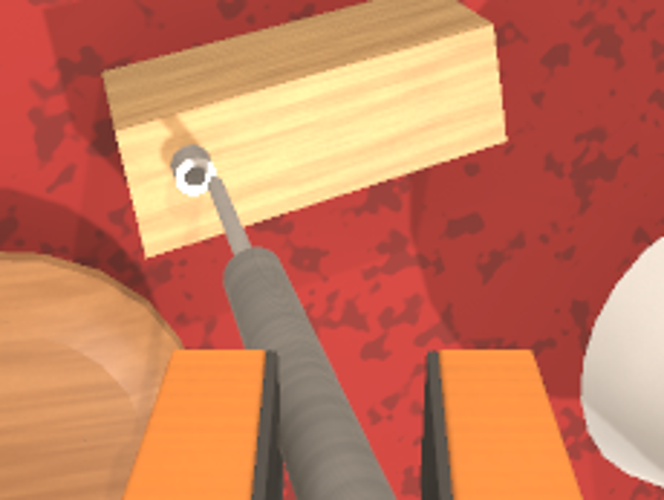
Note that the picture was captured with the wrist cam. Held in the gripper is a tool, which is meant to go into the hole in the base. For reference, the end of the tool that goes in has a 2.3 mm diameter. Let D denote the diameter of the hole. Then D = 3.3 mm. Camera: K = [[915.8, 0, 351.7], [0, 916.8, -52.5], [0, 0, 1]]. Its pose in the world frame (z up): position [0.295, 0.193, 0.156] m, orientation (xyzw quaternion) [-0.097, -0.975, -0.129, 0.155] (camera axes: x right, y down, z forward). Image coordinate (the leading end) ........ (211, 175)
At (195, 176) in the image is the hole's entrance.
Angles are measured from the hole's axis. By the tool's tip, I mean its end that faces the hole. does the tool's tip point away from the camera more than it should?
yes
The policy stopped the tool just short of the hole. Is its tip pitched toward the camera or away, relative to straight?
Its tip is pitched away from the camera.
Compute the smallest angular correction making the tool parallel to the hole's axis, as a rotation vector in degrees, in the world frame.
[-6, -1, 0]
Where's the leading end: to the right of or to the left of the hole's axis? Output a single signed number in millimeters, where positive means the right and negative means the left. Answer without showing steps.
2
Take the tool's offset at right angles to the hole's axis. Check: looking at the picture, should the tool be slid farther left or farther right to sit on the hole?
Farther left
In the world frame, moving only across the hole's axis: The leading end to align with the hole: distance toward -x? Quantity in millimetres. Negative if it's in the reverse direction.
-2
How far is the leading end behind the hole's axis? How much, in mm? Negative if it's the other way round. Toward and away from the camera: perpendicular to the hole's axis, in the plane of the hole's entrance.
1
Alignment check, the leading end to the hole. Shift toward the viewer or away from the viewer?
Toward
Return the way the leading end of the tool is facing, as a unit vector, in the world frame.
[-0.02, 0.10, -0.99]
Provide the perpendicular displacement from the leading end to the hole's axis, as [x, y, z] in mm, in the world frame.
[2.3, -0.4, 0.0]
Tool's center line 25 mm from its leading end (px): (241, 249)
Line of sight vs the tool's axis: 22.8°
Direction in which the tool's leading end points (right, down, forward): [-0.30, -0.13, 0.95]
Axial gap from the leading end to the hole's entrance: 0 mm
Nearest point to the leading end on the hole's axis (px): (196, 177)
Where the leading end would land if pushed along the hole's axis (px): (211, 174)
